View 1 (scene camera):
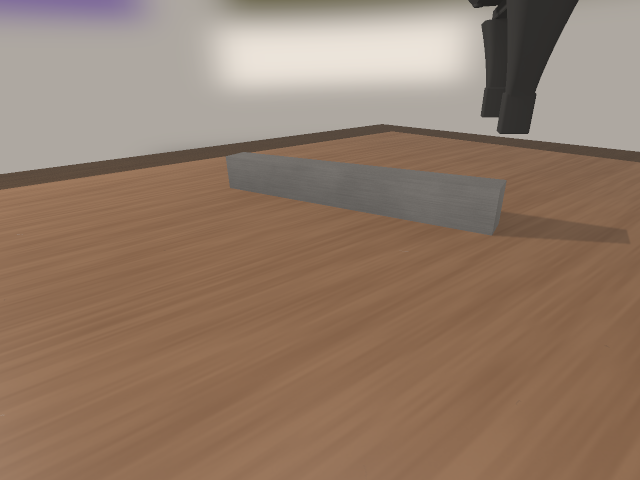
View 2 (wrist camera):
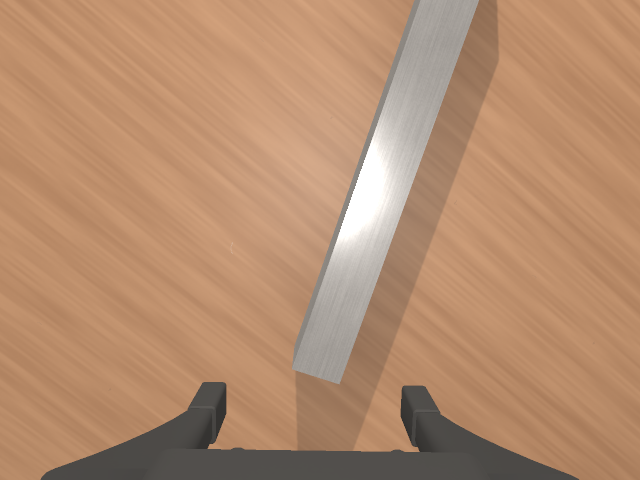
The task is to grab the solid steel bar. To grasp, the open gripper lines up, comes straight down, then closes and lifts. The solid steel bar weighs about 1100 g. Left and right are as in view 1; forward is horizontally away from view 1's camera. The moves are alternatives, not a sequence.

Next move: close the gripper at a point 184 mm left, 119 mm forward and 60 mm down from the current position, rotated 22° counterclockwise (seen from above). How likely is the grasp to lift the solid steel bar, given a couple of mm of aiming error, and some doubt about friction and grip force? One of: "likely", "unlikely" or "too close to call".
unlikely

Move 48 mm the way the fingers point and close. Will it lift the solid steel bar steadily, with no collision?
No.

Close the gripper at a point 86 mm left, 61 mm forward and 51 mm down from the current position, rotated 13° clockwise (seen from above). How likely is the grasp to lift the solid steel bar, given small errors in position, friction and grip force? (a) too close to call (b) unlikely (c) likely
c

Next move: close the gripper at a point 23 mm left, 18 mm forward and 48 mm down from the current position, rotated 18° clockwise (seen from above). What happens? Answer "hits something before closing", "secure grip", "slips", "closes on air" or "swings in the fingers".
swings in the fingers

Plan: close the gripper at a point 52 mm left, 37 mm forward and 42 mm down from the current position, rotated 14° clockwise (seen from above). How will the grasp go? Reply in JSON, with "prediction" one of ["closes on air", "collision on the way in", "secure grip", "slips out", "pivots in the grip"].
{"prediction": "pivots in the grip"}
